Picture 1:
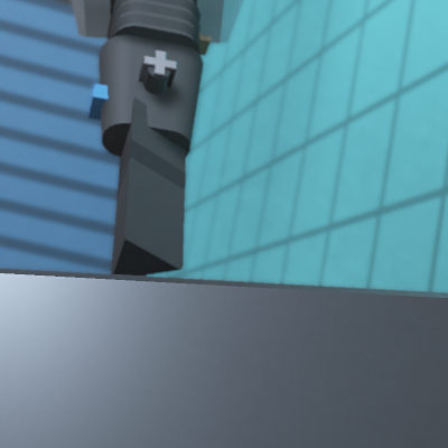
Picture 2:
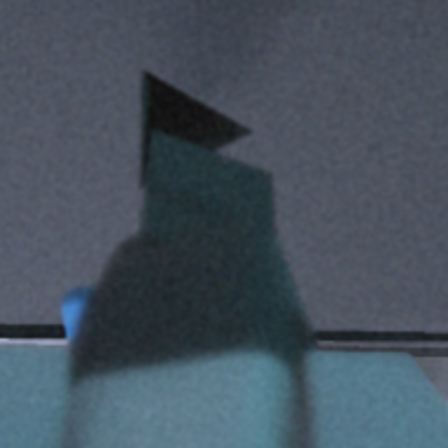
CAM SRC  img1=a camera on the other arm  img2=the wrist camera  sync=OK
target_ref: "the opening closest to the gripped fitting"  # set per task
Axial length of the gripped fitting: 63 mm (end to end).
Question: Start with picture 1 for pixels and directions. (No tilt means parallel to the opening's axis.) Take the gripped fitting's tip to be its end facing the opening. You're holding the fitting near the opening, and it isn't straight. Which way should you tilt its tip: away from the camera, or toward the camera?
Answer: away
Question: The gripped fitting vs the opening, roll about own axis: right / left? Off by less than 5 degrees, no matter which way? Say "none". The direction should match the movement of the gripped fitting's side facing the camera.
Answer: Right
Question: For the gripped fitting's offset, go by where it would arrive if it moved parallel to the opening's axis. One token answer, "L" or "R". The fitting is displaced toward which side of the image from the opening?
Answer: R
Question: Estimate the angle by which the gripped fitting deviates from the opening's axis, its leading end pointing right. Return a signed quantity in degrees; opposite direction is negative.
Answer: 1
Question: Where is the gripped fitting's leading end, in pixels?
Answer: [139, 263]
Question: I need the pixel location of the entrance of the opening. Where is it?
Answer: [117, 345]
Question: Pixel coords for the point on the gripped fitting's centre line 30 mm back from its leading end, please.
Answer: [151, 58]
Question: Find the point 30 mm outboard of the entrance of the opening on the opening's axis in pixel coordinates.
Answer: [137, 103]
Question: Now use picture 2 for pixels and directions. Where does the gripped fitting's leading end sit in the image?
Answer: [200, 182]
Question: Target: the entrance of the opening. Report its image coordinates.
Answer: [178, 129]
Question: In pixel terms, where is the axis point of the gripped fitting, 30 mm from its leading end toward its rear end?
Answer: [190, 376]
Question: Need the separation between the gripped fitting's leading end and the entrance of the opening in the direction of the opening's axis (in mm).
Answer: 9 mm
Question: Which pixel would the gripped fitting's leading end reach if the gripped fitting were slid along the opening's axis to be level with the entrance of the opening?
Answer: [201, 128]
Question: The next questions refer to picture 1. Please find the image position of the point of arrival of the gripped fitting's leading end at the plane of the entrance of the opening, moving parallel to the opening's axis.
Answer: [133, 346]
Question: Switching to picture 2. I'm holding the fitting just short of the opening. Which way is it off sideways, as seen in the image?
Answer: Right.
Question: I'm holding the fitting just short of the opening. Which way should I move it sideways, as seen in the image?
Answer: Left.
